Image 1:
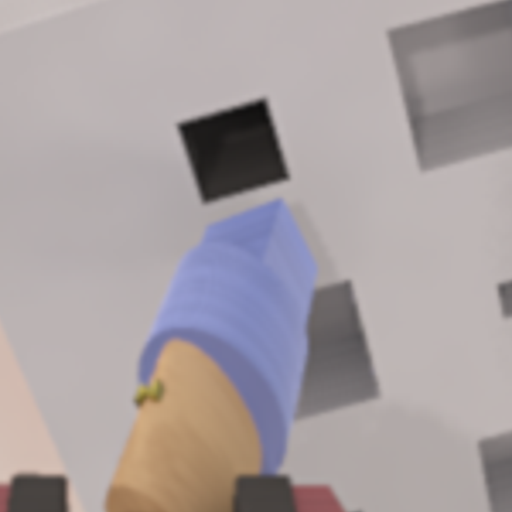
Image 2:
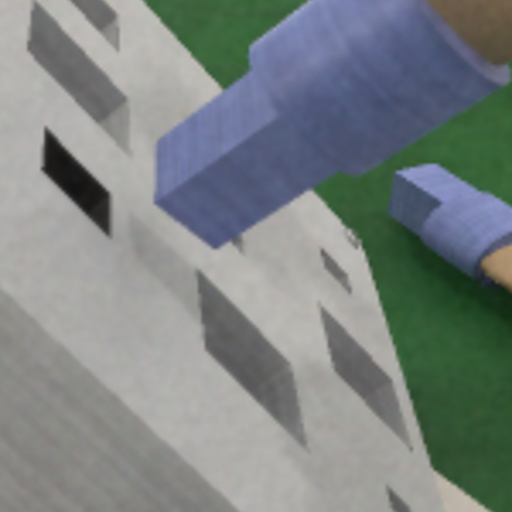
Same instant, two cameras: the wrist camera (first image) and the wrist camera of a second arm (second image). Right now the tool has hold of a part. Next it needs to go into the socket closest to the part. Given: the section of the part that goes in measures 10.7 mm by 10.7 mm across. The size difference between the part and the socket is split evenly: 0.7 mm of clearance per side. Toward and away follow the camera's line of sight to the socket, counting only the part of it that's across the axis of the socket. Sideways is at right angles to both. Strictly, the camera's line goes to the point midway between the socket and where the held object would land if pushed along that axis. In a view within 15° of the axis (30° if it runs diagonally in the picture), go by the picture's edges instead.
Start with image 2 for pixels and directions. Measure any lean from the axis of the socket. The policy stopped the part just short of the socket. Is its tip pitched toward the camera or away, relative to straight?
Its tip is pitched away from the camera.
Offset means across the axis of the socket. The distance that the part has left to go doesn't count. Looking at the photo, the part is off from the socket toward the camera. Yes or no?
No
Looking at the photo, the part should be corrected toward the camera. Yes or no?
Yes
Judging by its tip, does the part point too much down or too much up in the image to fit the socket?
up
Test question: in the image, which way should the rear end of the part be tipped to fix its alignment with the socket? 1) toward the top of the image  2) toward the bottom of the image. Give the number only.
1
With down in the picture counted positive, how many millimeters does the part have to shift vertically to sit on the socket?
-9.4 mm
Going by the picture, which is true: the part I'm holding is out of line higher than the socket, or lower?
lower
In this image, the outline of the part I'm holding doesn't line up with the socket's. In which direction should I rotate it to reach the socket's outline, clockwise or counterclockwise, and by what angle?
Clockwise, 11°.
